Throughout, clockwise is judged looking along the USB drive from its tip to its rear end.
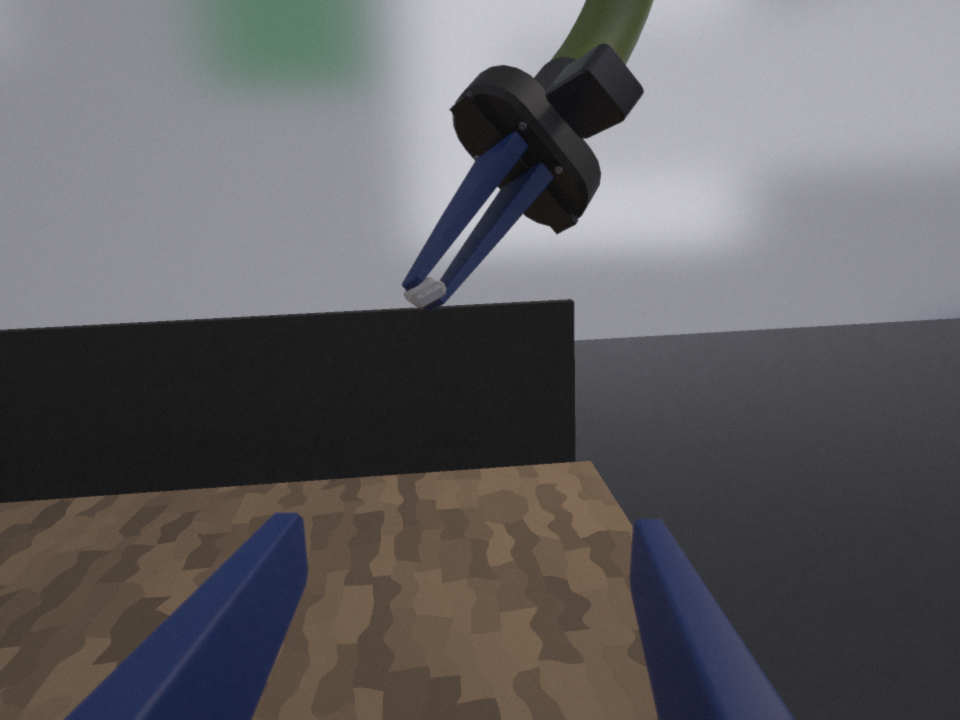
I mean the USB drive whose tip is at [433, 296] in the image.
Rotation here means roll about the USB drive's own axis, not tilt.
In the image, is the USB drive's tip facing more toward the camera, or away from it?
Toward
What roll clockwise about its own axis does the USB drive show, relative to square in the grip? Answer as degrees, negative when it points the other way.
+16
